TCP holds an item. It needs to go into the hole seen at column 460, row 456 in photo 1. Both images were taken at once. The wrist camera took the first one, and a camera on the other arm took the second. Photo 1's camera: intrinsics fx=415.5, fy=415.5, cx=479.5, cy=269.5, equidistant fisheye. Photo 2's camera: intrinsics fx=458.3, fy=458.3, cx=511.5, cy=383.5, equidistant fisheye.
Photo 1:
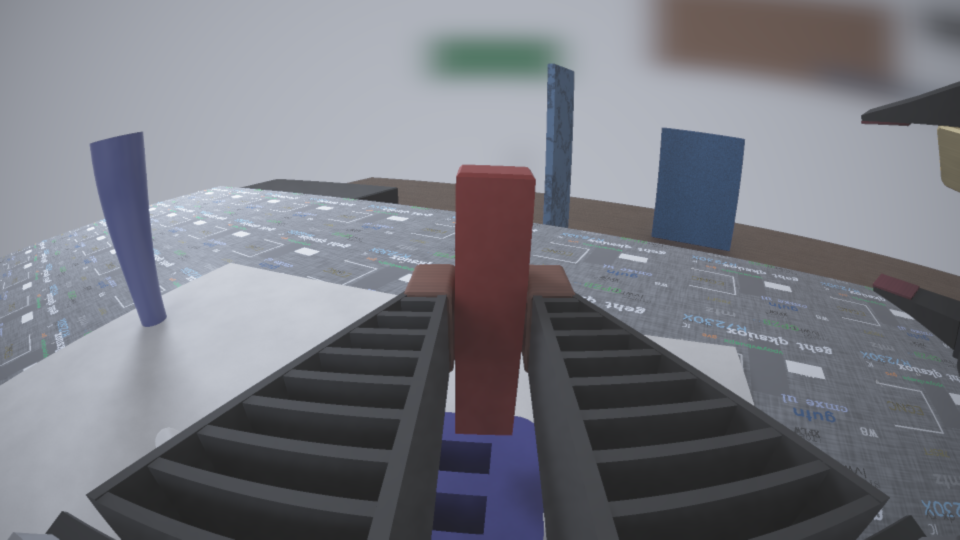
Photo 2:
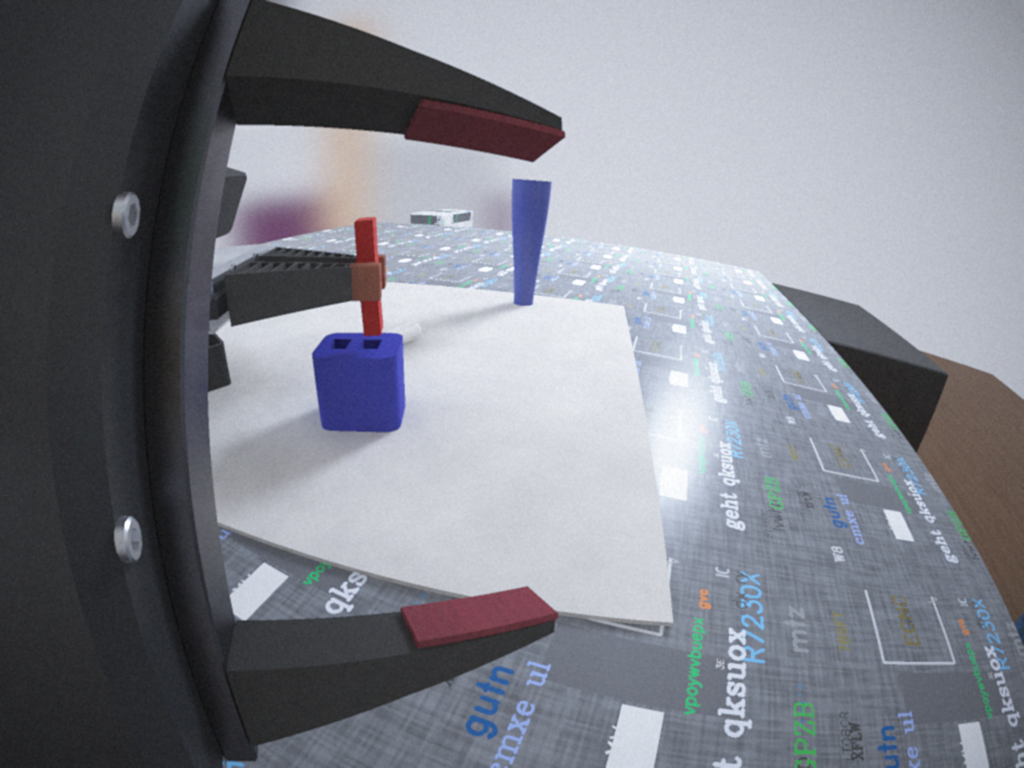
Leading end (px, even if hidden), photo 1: (483, 422)
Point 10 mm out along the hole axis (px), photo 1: (459, 430)
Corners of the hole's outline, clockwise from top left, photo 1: (435, 439), (492, 443), (489, 474), (427, 469)
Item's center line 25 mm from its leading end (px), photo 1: (487, 345)
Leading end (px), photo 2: (374, 331)
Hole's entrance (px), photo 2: (370, 344)
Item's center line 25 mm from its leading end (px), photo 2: (370, 289)
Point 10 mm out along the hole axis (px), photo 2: (369, 328)
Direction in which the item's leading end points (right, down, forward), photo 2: [-0.02, 0.88, 0.47]
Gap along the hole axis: 10 mm
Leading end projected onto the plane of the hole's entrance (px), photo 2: (374, 347)
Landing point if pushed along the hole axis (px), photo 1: (483, 448)
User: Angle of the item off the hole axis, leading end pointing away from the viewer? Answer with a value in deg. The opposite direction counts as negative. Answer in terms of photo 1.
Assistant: +3
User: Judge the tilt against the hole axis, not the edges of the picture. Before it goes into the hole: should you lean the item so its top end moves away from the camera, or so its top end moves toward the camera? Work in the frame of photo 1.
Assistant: away
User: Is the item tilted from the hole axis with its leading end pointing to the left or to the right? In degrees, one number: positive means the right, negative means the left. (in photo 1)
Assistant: -2
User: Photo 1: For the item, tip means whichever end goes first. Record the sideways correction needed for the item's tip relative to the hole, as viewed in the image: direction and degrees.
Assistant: Right, 2°
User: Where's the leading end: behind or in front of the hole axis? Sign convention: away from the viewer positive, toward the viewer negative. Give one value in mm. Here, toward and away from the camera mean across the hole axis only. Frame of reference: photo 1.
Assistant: +3
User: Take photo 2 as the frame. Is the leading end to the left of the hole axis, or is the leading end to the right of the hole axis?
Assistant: Right
